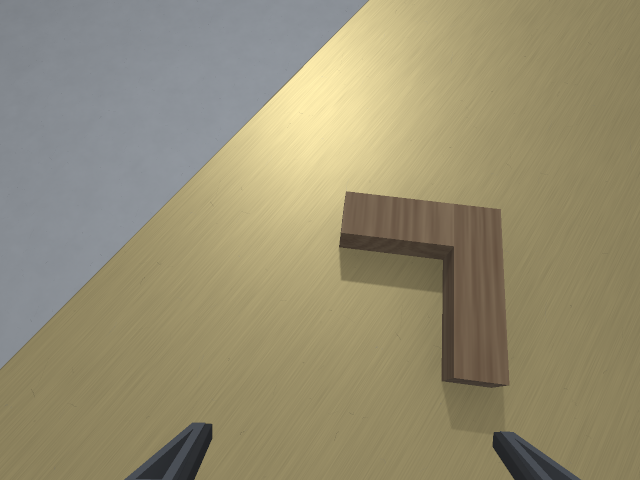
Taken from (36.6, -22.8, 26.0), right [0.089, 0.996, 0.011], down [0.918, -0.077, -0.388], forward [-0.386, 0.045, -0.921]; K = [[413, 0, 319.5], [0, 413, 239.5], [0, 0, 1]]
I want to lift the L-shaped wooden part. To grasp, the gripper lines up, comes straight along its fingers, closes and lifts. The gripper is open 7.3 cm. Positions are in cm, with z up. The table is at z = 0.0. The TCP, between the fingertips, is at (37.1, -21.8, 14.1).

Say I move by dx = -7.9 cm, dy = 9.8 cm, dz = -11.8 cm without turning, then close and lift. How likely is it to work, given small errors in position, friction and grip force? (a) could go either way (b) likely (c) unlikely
a
